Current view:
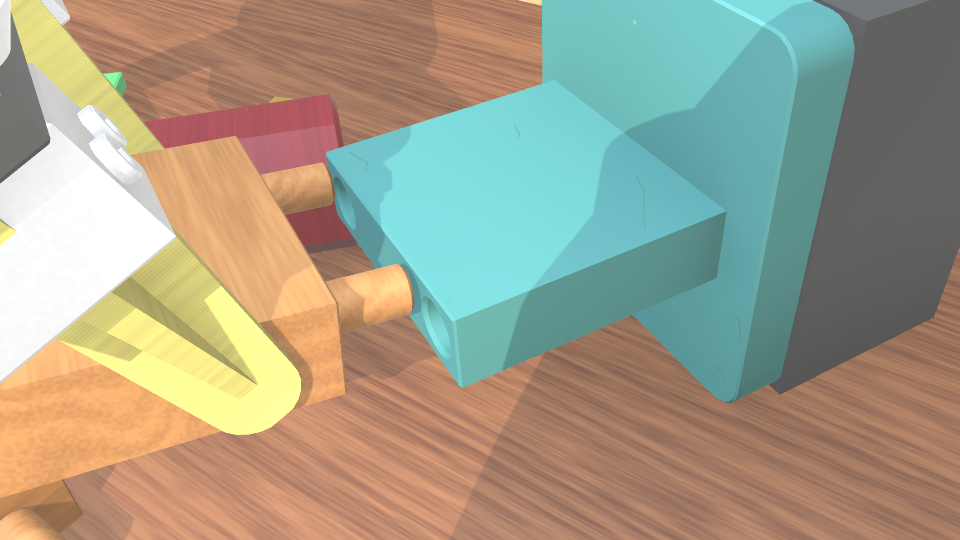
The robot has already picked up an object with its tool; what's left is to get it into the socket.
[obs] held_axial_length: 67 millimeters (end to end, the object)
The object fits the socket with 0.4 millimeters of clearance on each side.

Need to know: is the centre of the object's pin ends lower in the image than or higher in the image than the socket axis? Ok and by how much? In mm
6 mm higher
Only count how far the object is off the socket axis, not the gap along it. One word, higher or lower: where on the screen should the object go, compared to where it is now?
lower
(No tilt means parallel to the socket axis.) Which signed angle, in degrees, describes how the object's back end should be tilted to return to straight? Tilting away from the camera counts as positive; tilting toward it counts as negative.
+2°
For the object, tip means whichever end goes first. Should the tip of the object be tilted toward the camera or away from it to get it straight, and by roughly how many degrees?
Toward the camera, 2°
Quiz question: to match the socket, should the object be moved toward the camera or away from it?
Toward it
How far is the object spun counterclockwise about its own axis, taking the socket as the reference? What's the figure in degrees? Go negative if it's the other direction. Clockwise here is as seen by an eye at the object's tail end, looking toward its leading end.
4
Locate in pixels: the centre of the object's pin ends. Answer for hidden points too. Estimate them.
(363, 230)
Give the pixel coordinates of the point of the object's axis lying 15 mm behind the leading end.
(279, 250)
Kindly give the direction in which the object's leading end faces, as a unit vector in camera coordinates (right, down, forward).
[0.90, -0.23, 0.37]
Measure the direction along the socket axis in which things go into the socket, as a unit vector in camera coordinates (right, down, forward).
[0.88, -0.34, 0.34]
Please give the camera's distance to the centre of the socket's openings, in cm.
15.5 cm
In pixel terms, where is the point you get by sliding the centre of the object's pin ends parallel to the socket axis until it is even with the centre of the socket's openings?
(369, 228)
